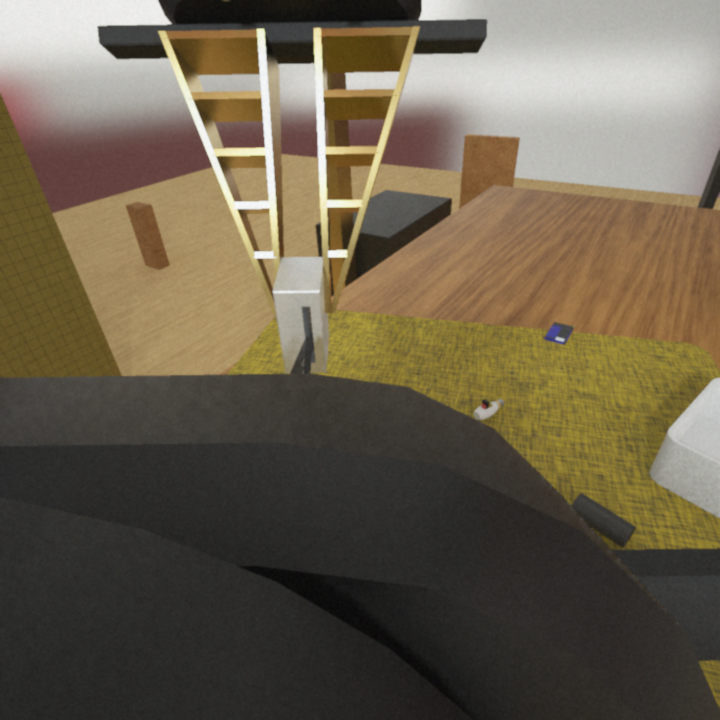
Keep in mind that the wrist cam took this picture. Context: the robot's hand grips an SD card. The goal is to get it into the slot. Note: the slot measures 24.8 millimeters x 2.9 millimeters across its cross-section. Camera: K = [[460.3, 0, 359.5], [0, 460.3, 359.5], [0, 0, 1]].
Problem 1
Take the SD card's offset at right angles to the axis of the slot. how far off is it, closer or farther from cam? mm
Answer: farther, 4 mm
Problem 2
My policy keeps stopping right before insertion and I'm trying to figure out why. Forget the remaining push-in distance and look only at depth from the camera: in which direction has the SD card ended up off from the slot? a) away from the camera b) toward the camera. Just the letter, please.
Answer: a
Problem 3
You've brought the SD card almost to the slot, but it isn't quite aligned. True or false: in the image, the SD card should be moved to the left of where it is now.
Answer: False
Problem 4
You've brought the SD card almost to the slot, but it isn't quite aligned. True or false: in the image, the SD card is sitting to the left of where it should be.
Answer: True
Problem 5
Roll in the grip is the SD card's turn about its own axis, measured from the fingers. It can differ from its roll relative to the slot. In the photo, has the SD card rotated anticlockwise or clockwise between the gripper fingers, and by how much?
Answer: It has rotated 24° clockwise between the fingers.
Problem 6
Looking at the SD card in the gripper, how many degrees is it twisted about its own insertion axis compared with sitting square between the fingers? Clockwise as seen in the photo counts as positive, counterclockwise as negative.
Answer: 24°
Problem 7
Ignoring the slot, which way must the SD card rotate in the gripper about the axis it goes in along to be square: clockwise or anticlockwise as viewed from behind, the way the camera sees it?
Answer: anticlockwise
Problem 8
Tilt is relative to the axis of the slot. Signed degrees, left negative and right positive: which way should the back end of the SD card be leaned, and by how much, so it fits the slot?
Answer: -3°
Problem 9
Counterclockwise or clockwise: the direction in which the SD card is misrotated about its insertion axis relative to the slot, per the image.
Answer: clockwise
